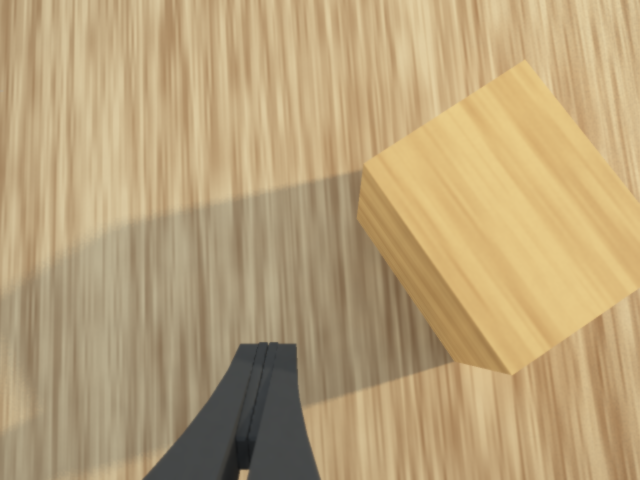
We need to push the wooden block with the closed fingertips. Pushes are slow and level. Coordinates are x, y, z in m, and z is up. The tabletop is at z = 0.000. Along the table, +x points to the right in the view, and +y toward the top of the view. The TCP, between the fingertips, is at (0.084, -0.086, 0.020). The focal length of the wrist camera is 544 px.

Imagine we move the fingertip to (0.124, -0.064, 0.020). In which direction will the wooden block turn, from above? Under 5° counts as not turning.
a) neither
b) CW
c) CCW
a

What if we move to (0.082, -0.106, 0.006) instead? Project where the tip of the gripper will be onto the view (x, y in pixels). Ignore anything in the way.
(271, 433)
